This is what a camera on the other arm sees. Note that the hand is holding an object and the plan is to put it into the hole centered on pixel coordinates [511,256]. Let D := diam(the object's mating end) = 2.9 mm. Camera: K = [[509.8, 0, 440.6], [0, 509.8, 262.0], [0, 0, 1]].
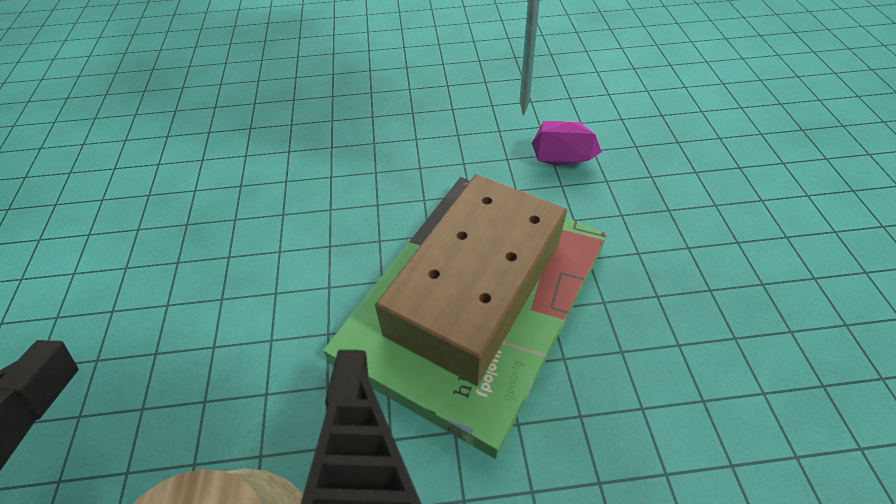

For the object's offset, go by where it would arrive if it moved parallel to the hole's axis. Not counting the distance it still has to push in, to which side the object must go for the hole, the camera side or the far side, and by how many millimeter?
To the camera side, 30.0 mm.
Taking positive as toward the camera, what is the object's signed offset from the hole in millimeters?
-30.0 mm
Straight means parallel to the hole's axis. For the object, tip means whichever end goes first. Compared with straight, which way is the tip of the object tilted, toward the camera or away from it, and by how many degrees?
Toward the camera, 8.6°
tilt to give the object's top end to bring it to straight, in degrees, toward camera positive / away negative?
+8.6°
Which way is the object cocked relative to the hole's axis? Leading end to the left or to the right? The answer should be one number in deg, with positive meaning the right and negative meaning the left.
1.9
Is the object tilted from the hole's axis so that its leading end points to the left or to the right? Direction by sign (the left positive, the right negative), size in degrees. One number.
-1.9
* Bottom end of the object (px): [523, 115]
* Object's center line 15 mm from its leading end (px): [528, 63]
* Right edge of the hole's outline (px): [517, 257]
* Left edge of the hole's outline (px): [505, 255]
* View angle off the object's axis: 61.5°
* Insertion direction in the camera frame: [0.03, 0.60, 0.80]
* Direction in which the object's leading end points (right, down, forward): [0.03, 0.71, 0.70]
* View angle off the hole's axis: 37.6°
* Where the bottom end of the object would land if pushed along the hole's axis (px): [514, 183]
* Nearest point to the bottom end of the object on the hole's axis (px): [520, 191]
